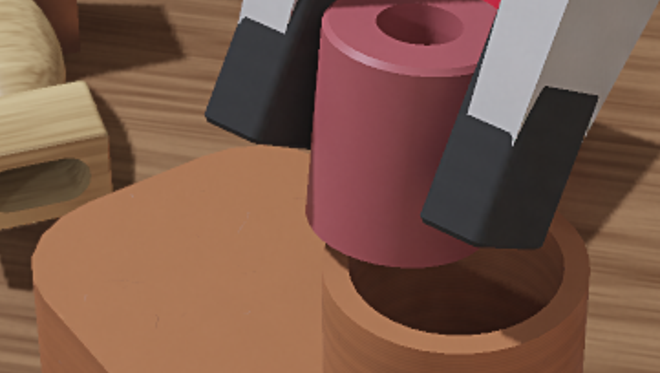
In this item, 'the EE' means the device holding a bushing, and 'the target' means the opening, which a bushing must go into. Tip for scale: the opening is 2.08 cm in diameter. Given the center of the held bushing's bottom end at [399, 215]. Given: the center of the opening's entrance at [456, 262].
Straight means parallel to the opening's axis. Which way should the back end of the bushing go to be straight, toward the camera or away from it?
Toward the camera, by 7°.

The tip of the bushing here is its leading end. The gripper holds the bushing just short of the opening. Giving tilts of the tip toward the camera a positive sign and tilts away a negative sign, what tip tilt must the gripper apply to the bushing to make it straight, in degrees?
-7°

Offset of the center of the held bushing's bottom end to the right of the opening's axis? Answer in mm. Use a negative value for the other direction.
-5.6

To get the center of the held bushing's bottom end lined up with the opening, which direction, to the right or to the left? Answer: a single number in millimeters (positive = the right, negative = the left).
5.6

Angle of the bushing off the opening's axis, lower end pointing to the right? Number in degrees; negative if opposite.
-4

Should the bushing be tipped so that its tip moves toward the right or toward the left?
Its tip should move toward the right.

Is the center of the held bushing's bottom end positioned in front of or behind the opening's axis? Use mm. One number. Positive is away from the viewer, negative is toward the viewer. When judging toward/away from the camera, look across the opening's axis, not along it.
5.0

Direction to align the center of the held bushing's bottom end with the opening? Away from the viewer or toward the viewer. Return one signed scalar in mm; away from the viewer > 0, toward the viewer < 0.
-5.0

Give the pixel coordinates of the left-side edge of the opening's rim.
[347, 259]

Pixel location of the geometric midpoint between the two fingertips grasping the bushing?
[370, 184]

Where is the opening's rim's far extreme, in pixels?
[456, 194]

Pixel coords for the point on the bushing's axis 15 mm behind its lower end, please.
[413, 81]

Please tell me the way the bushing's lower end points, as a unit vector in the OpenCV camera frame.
[-0.11, 0.88, 0.46]

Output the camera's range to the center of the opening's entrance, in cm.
23.5 cm

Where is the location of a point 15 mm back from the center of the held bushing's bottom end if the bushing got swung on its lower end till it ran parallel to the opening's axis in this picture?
[401, 91]

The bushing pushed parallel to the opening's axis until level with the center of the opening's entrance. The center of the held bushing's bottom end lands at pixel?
[398, 227]
